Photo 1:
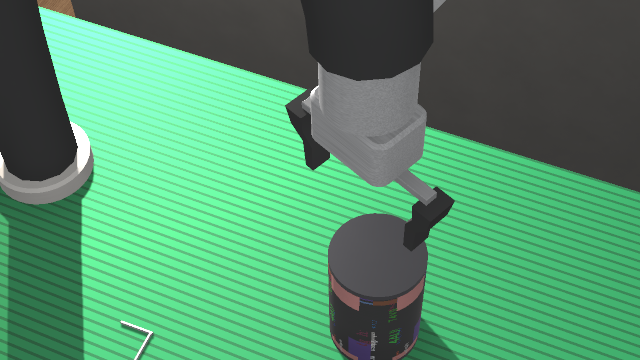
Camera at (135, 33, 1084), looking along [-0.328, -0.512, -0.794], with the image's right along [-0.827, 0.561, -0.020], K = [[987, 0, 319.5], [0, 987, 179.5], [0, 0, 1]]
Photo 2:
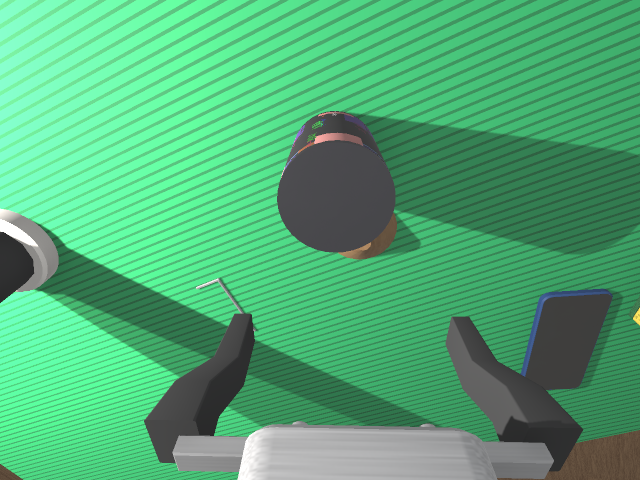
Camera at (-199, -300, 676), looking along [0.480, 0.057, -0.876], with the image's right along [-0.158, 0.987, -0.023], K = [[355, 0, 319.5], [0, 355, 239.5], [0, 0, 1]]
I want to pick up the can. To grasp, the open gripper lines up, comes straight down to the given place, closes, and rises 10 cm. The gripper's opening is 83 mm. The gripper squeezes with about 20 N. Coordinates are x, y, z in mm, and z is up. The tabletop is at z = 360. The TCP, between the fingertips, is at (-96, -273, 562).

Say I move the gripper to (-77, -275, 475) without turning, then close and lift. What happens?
The fingers miss it, and close on air.

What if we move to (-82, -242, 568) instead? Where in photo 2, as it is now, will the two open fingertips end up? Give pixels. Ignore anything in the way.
(318, 371) and (510, 374)

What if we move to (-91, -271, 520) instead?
(271, 280) and (426, 282)
